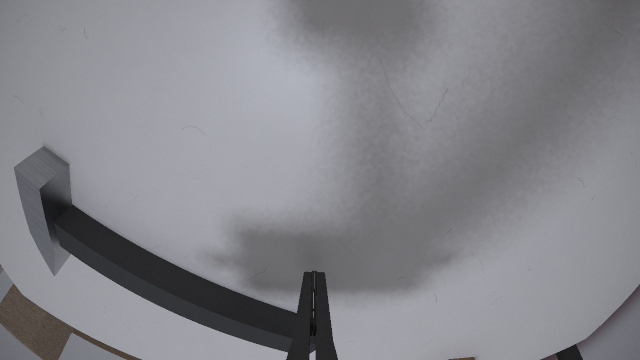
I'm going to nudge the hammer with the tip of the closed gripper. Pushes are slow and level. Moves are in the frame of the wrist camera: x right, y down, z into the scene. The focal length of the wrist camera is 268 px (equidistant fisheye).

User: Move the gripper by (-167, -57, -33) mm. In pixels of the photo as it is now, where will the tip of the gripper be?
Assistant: (34, 166)

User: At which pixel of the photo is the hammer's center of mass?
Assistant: (60, 223)

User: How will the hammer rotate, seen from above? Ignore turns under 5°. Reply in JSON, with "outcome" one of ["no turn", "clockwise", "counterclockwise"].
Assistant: {"outcome": "counterclockwise"}

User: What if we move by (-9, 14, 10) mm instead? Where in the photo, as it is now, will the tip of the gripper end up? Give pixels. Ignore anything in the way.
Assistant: (298, 294)

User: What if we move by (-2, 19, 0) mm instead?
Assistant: (310, 311)
